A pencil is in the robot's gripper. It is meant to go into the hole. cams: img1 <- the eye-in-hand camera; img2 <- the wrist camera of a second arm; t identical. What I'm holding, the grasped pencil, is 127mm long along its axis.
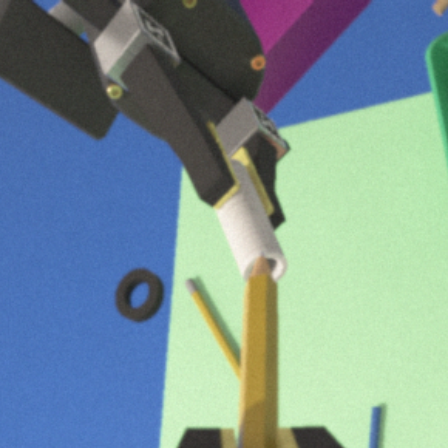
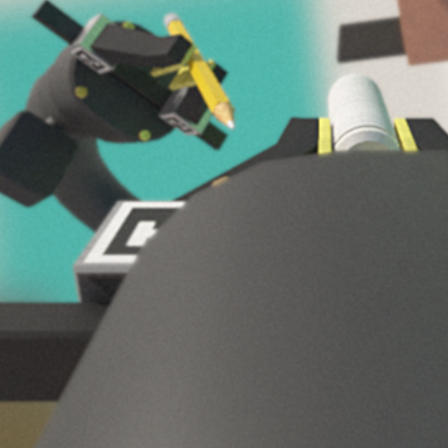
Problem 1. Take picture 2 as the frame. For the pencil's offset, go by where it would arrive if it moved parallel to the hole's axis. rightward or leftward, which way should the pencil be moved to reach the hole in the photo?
rightward
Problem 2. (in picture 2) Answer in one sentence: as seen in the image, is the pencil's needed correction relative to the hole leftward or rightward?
Its needed correction is rightward.
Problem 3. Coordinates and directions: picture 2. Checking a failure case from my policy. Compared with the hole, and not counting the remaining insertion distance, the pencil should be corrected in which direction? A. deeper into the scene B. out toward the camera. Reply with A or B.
B
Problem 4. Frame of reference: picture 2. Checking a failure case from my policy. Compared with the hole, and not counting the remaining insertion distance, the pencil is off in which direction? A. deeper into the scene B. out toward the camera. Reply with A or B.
A
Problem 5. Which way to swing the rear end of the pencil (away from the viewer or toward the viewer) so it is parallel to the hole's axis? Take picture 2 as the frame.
away
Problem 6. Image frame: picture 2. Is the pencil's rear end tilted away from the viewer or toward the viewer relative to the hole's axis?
toward
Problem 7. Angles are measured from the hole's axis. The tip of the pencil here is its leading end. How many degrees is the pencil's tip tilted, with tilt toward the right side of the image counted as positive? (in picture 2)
21°
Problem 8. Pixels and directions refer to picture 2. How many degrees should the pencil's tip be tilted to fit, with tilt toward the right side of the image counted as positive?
-21°
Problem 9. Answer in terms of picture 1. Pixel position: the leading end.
(261,251)
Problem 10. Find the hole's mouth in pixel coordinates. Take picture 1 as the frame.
(265,271)
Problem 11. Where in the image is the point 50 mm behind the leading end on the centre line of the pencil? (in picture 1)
(258,412)
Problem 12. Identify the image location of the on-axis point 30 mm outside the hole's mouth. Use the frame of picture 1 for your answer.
(299,351)
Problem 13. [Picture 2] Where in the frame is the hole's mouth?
(355,100)
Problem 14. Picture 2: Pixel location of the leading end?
(233,128)
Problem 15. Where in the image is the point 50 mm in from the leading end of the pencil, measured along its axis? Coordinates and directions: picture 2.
(202,73)
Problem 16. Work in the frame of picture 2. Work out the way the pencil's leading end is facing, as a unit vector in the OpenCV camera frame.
[0.36, 0.43, -0.83]
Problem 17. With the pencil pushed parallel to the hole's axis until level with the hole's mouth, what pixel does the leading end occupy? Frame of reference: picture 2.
(218,164)
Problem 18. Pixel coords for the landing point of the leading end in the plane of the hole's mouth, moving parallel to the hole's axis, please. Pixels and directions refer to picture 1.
(226,169)
